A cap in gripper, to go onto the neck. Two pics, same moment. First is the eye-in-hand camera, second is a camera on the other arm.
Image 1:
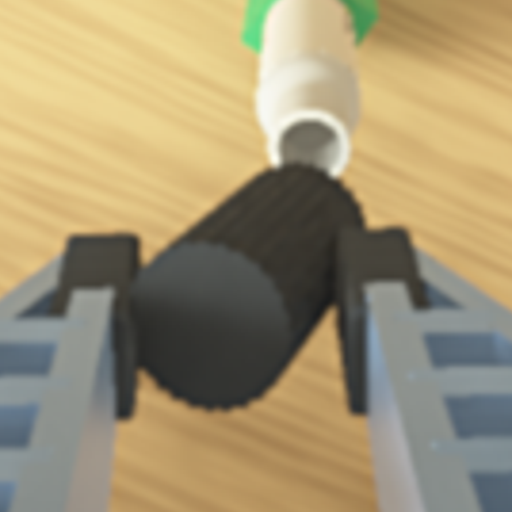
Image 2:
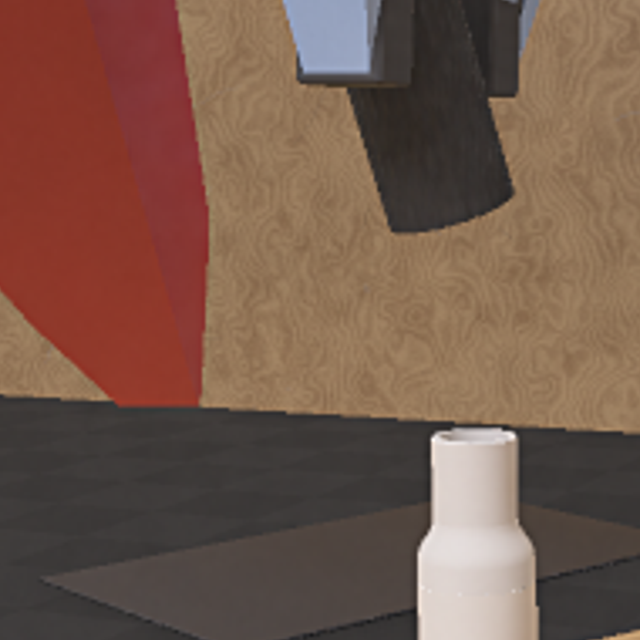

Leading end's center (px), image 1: (299, 230)
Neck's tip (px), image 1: (310, 148)
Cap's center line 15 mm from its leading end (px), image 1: (257, 274)
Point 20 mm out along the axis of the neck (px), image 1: (310, 216)
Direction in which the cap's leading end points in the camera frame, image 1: [0.32, -0.13, 0.94]
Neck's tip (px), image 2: (473, 435)
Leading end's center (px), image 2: (452, 211)
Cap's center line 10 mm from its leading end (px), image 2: (428, 129)
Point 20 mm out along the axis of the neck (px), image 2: (470, 269)
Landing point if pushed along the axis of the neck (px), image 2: (457, 436)
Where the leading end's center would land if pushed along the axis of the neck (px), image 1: (300, 136)

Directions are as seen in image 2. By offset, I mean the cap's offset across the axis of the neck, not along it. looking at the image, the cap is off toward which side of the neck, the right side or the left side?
the left side

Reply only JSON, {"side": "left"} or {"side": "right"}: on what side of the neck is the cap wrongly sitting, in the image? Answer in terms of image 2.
{"side": "left"}

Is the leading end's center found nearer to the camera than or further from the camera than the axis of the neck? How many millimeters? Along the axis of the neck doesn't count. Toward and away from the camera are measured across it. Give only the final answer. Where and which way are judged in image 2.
0 mm

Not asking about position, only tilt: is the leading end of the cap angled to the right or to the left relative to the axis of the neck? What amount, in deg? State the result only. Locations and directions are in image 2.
15 degrees right

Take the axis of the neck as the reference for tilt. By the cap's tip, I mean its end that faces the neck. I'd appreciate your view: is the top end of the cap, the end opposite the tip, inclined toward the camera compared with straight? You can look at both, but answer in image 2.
Yes

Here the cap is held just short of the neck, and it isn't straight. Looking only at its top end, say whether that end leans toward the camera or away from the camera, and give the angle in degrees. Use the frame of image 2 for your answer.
Toward the camera, 10°
